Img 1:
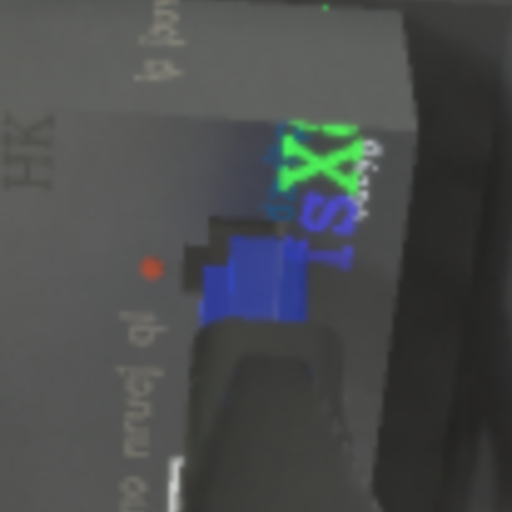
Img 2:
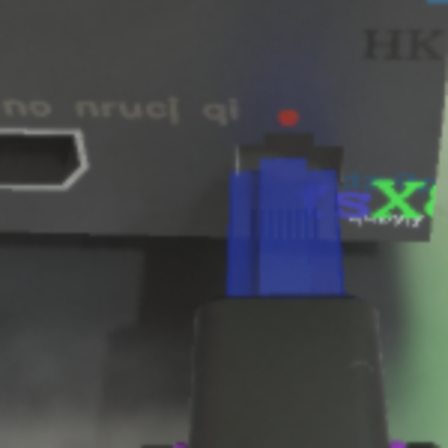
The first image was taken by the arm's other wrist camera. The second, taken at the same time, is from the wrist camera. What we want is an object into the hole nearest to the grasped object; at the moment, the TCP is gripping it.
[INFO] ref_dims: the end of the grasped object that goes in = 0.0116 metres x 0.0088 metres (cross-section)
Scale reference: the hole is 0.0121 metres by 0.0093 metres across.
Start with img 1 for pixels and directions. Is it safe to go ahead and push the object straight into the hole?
No. Tilt the object's rear end 2.3° farther from the camera, pivoting on its tip. Move the object 2 mm left and 1 mm closer to the camera. Then guide it straight in.
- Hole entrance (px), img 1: (243, 272)
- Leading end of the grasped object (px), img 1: (263, 290)
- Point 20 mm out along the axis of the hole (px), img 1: (240, 431)
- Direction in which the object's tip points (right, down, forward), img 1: [0.00, -0.38, 0.93]
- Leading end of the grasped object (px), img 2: (283, 187)
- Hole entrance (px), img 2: (289, 165)
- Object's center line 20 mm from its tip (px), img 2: (287, 382)
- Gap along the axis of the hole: 2 mm
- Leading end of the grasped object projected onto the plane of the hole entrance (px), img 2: (283, 174)
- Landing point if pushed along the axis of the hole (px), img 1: (263, 279)
